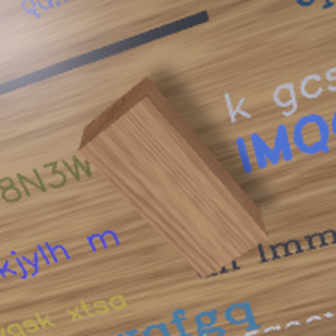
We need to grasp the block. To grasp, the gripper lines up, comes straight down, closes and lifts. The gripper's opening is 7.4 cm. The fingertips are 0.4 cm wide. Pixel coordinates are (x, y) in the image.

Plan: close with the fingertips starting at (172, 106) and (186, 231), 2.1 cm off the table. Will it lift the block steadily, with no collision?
No
